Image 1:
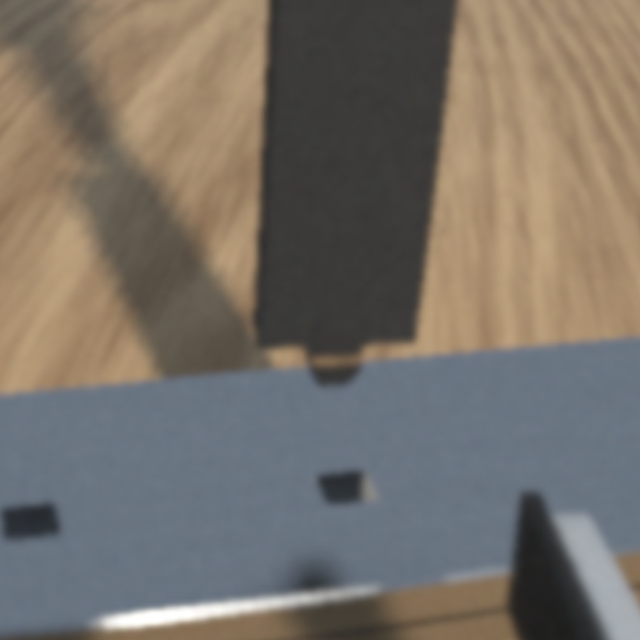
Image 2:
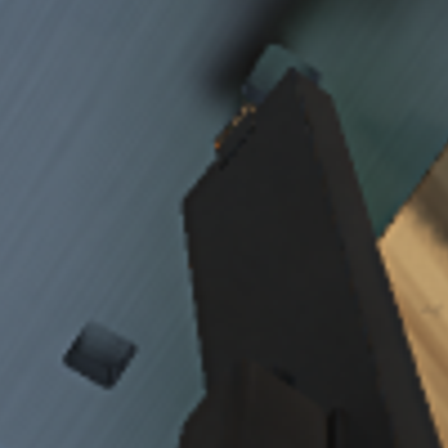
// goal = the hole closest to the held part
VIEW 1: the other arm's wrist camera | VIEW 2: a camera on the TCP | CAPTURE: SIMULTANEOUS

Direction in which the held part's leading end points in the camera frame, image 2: [-0.12, -0.53, 0.84]
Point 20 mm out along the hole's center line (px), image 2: x=283, y=156
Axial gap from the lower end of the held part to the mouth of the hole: 11.1 mm
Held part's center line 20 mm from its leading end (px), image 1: x=347, y=182
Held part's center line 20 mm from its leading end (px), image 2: x=272, y=228
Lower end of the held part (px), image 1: x=330, y=377
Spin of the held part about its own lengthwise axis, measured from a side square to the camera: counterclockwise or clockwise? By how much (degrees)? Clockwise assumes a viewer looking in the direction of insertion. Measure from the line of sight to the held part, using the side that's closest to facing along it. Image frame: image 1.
Hard to tell from this view: somewhere between 13.0° clockwise and 19.0° counterclockwise. I'd look again from closer, or from another side.
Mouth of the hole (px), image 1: x=346, y=487
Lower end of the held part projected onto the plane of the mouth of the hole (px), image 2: x=251, y=89
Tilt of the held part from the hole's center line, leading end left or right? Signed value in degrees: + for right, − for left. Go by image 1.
-1.4
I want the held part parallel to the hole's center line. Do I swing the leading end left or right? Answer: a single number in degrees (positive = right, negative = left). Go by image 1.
+1.4
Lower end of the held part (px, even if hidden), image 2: x=251, y=128
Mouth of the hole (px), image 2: x=281, y=83
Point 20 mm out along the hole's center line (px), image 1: x=361, y=297
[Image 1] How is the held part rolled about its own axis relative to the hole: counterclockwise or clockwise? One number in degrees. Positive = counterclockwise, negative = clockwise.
-5.4
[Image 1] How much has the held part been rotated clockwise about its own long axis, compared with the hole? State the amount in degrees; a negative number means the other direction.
+5.4
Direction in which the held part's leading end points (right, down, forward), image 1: [-0.03, 0.81, 0.58]
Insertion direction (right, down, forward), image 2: [-0.04, -0.47, 0.88]
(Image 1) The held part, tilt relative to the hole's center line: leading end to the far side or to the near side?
Far side
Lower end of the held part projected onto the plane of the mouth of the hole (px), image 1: x=323, y=478
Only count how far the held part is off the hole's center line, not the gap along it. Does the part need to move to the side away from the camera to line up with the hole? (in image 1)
No
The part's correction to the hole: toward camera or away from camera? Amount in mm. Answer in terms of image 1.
Toward camera, 1.2 mm.
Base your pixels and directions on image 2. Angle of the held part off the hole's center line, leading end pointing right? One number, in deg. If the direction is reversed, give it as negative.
-4.8
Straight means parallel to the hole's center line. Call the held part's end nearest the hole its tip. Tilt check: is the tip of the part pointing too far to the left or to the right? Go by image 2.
left
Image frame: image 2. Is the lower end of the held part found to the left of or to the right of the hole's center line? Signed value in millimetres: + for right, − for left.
-2.5
